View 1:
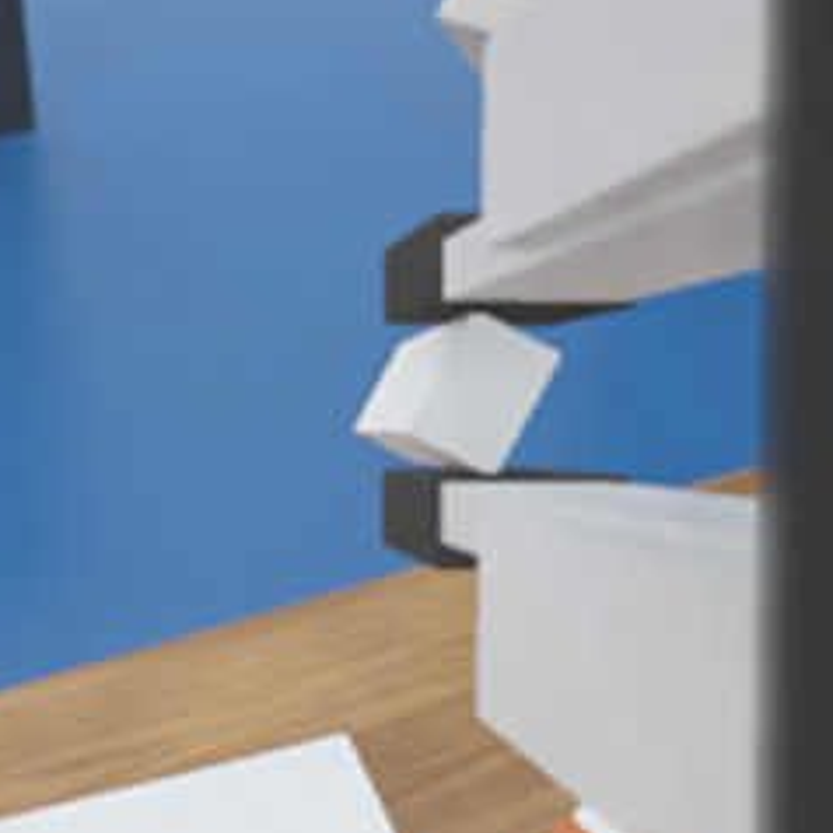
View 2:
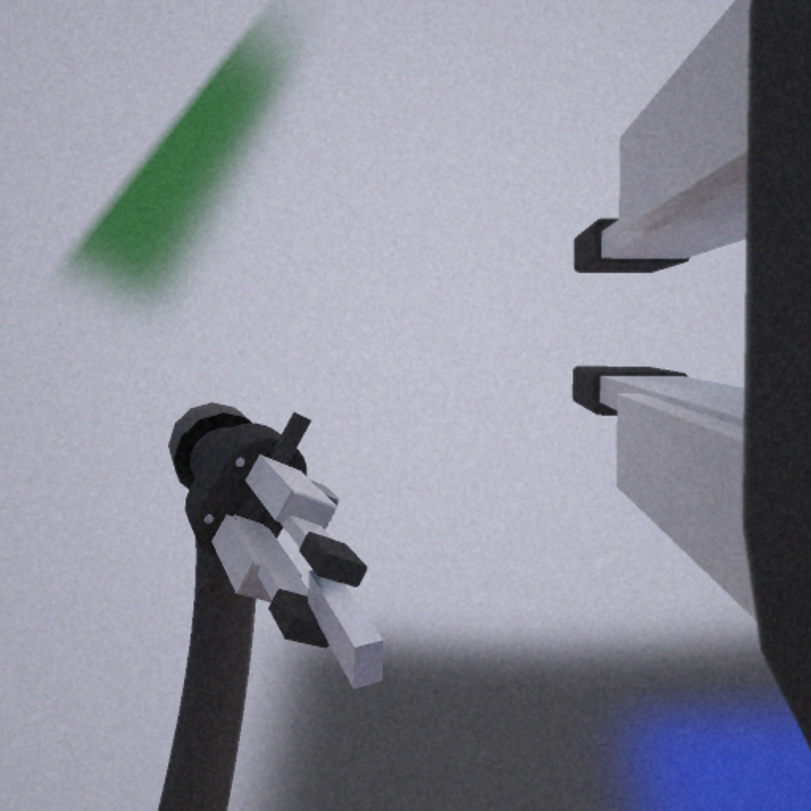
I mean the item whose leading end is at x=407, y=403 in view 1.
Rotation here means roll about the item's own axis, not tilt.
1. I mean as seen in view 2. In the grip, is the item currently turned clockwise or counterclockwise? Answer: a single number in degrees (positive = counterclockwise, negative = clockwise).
27.7
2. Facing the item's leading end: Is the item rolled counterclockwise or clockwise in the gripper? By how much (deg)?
counterclockwise, 27.7°
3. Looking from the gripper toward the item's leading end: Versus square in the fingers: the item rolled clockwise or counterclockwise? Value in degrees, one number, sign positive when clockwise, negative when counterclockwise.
27.7
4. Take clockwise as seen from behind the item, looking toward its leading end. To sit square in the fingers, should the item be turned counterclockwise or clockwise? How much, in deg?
counterclockwise, 27.7°
